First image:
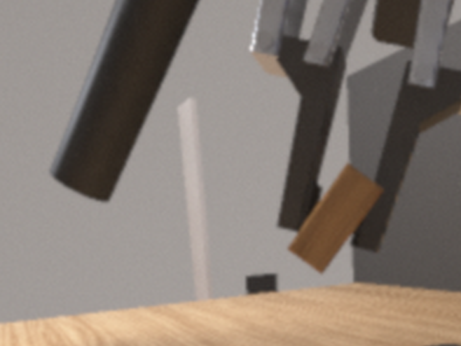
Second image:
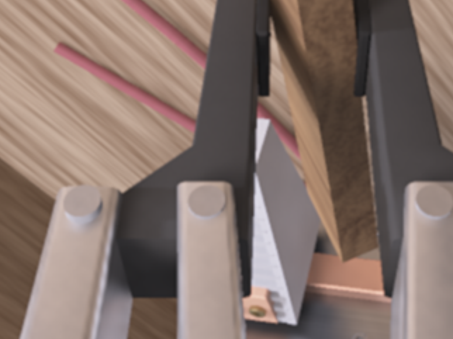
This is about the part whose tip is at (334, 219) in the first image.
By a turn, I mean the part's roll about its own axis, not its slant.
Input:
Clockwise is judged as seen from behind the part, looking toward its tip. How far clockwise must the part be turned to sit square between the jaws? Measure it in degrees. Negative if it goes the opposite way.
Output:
21.7
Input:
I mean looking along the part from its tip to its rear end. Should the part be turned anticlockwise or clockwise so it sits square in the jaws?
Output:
anticlockwise
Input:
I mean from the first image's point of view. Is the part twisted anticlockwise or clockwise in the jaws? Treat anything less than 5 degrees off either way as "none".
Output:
clockwise
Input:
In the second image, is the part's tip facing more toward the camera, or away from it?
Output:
away
